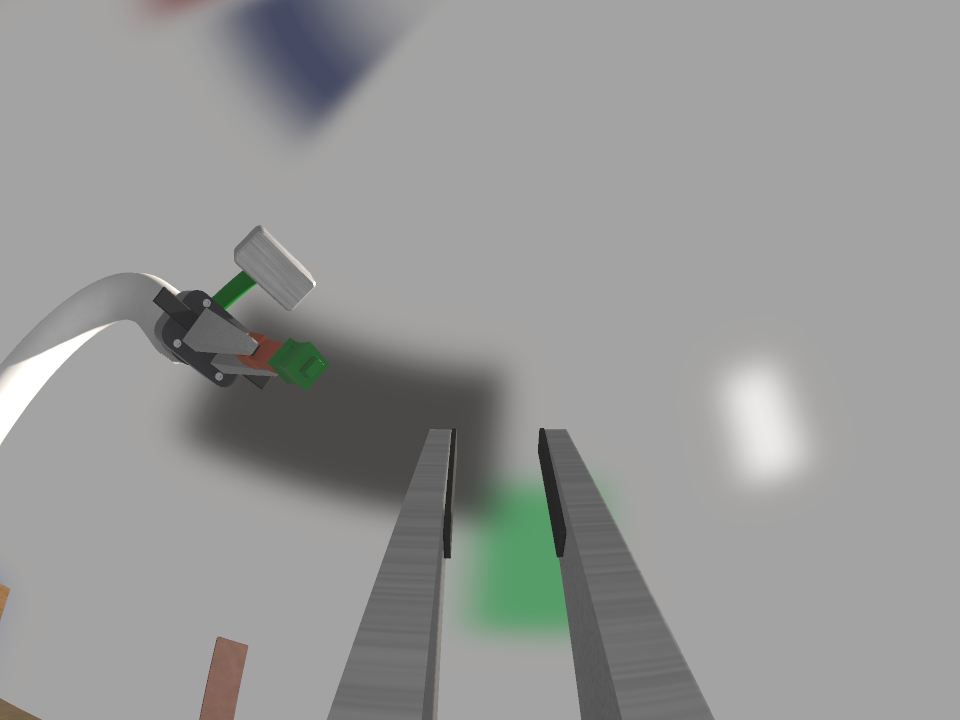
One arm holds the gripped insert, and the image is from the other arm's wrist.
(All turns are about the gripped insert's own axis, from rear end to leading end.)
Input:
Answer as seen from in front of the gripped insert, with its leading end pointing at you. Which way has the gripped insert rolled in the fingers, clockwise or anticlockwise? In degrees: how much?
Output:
Clockwise, 8°
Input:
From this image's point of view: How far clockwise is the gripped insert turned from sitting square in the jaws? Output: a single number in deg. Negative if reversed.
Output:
8
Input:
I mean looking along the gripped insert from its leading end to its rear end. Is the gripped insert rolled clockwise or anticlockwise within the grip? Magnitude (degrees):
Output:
Clockwise, 8°
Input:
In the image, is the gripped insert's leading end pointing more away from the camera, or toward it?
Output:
Toward
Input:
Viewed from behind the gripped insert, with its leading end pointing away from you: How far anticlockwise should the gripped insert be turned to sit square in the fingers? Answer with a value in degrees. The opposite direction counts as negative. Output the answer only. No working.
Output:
-8
